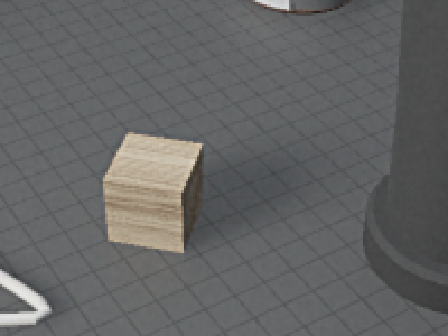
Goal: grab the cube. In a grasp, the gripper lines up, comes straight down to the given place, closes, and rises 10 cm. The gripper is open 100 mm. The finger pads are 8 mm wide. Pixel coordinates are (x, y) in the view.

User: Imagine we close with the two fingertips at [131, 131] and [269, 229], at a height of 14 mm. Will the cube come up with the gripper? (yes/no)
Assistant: no
